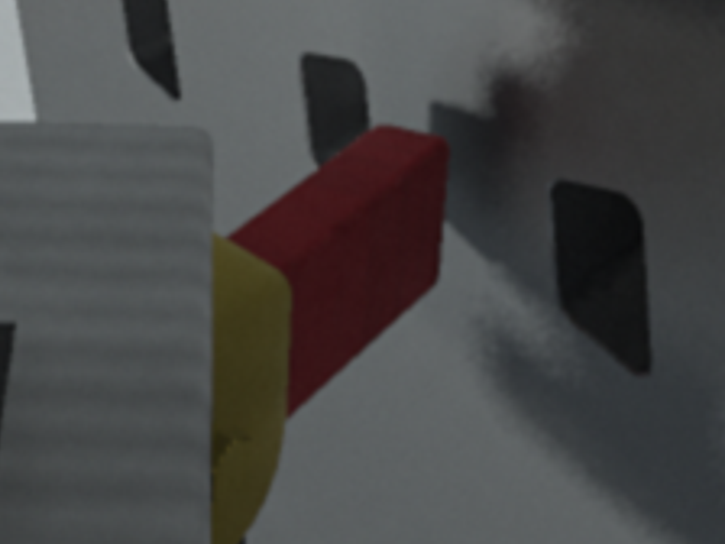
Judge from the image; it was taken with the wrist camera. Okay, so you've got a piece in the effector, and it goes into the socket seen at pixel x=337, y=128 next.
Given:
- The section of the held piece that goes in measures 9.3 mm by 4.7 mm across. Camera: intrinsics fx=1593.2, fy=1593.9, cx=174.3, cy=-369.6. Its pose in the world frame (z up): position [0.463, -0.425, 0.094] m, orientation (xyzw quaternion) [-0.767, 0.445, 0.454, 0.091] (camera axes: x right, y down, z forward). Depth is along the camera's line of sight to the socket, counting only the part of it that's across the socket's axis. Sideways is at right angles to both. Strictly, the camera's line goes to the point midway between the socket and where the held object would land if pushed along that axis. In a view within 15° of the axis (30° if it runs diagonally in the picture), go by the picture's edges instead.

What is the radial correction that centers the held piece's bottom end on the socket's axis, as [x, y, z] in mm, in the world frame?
[-5.8, 7.2, 0.0]
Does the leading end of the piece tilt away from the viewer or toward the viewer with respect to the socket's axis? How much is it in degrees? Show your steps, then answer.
If it were straight, the piece would be seen about 56° from end-on
It's seen about 47° from end-on
Its tail end leans 56 - 47 = 9° toward the viewer, so its leading end points away from the viewer
Answer: 9° away
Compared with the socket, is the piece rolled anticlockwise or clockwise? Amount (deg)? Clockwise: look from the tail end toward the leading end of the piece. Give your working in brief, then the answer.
Across its leading end, its midline runs from x=375, y=176 to x=444, y=212
Matched to the socket, that would run from x=375, y=180 to x=445, y=208
So it's rolled about 7° clockwise
Answer: 7° clockwise
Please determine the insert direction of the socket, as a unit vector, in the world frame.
[0.00, 0.00, -1.00]
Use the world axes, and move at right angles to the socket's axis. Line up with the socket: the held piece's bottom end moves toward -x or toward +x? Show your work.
Move toward the bottom of the picture ≈ -5.1 mm, along [-0.31, -0.95, 0.00]
Move away from the viewer ≈ 7.7 mm, along [-0.95, 0.31, 0.00]
x: -5.1 × -0.31 + 7.7 × -0.95 = -5.7 mm
Answer: -x
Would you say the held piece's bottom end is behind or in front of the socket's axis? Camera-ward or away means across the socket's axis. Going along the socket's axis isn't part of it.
In front
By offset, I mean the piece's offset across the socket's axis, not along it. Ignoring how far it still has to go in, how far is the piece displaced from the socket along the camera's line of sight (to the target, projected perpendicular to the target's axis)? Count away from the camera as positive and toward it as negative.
-7.7 mm
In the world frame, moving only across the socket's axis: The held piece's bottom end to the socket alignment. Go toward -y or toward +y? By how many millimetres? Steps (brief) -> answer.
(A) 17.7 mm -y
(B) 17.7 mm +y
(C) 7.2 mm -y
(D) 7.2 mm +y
Move toward the bottom of the picture ≈ -5.1 mm, along [-0.31, -0.95, 0.00]
Move away from the viewer ≈ 7.7 mm, along [-0.95, 0.31, 0.00]
y: -5.1 × -0.95 + 7.7 × 0.31 = 7.2 mm
Answer: D
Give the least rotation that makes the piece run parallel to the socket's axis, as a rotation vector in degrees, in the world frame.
[-6, -8, 0]
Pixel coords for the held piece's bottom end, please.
x=409, y=194
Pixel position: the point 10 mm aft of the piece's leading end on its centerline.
x=294, y=288
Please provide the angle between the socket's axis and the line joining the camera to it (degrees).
57
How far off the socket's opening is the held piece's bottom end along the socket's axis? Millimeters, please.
3.2 mm
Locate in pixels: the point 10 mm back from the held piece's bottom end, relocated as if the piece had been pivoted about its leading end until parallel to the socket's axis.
x=271, y=286
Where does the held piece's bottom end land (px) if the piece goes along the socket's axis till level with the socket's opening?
x=449, y=167
